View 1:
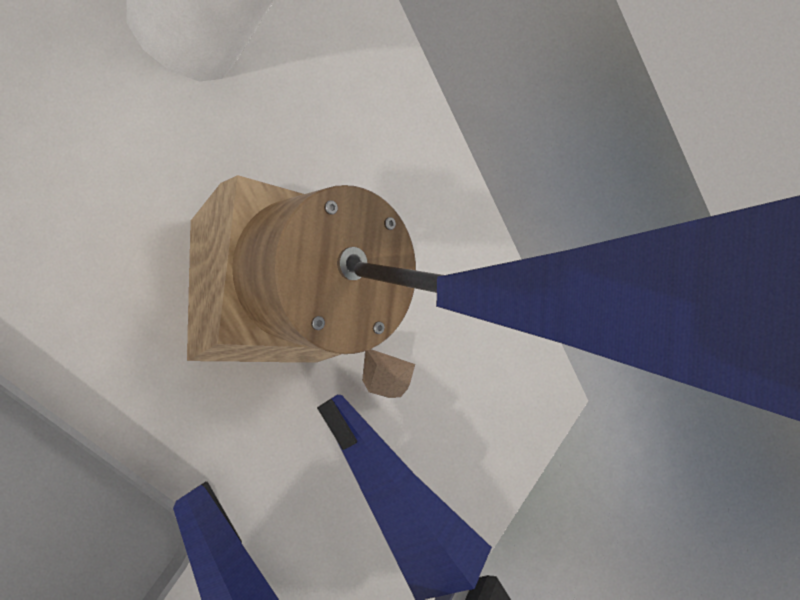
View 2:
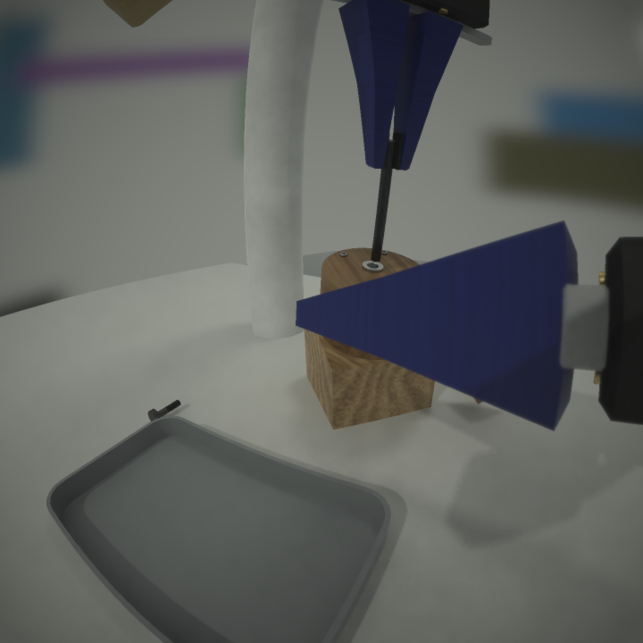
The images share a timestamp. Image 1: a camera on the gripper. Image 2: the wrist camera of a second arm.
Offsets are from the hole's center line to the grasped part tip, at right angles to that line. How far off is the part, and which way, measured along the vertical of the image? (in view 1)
2.4 mm toward the bottom
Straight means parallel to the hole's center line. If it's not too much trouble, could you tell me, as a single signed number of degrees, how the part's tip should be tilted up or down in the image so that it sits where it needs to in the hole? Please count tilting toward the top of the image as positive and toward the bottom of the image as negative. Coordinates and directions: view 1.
-6°
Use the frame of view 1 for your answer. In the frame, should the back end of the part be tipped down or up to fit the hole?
up
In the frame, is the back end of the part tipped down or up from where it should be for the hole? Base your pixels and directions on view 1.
down
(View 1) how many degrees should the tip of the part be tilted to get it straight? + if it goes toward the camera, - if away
+5°
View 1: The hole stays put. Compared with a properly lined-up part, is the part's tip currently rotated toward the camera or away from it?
The tip is rotated 5° away from the camera.
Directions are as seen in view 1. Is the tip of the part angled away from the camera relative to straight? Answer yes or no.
yes
